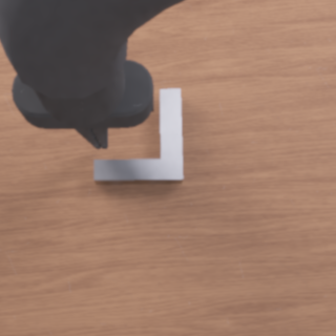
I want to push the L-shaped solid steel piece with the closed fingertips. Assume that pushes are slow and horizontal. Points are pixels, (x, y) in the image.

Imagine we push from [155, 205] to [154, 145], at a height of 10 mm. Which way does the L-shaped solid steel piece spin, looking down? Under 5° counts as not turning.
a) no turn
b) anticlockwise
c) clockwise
a
